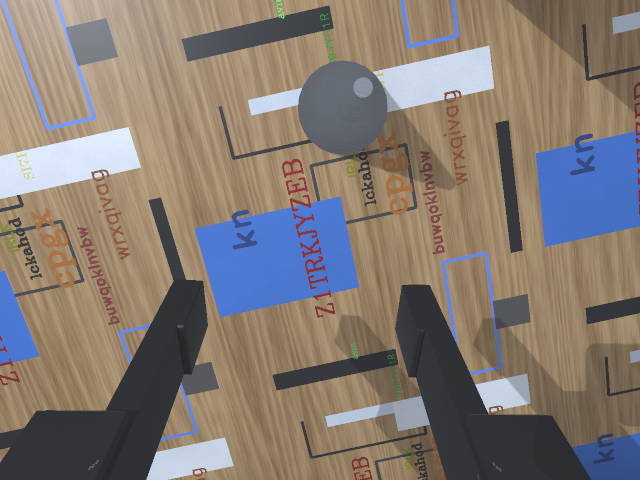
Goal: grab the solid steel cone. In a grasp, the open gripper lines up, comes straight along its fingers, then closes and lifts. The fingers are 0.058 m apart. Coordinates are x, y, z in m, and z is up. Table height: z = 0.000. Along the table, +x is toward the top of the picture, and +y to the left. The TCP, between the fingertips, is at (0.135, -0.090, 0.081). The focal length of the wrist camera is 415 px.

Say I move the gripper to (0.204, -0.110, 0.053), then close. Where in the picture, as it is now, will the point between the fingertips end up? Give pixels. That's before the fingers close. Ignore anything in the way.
(362, 77)

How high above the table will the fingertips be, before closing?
0.053 m

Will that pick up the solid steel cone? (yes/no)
yes
